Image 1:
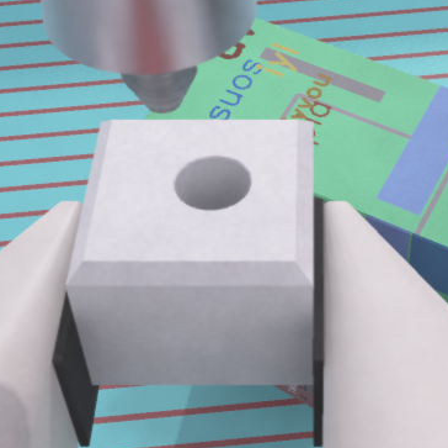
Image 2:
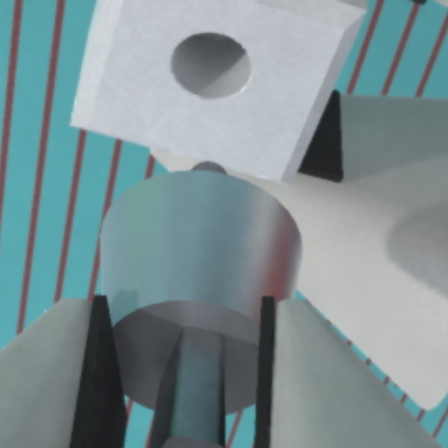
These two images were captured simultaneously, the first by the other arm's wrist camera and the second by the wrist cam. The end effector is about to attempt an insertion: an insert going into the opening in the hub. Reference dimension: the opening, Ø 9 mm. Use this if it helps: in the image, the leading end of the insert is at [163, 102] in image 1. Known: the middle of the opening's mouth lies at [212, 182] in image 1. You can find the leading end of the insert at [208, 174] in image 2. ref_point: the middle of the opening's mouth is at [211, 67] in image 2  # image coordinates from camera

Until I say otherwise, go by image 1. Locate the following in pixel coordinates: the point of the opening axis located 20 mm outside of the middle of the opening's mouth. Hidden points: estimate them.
[198, 39]
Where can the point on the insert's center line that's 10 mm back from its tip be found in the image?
[152, 22]
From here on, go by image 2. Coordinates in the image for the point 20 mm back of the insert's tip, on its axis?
[196, 306]
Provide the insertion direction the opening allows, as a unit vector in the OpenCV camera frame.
[-0.01, -0.76, 0.65]
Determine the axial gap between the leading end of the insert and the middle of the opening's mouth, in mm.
13.2
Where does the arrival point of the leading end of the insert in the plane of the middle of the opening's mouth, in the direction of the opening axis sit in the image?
[215, 99]
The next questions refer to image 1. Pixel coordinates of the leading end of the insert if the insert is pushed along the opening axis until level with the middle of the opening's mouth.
[175, 192]
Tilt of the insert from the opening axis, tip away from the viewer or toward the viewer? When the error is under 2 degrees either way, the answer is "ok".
ok
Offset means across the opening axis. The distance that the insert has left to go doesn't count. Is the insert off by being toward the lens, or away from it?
Toward the lens, 1.0 mm.
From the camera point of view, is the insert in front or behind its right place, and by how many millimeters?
In front, 1.0 mm
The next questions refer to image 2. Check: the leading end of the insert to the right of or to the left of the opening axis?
right
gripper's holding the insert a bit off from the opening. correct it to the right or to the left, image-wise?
to the left
